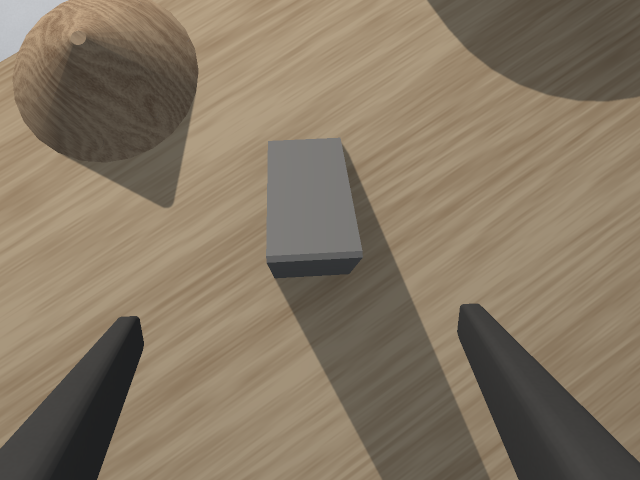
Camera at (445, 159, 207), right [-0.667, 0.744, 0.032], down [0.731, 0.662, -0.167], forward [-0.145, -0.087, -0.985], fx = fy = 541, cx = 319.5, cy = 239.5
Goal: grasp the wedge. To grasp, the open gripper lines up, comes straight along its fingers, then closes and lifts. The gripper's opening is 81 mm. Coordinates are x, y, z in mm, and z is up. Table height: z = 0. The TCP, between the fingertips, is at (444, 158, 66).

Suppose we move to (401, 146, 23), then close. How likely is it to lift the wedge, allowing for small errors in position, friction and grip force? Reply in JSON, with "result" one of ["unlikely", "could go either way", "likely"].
{"result": "likely"}

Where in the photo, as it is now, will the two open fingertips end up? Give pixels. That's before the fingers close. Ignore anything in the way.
(244, 215) and (475, 208)

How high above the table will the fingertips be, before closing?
23 mm
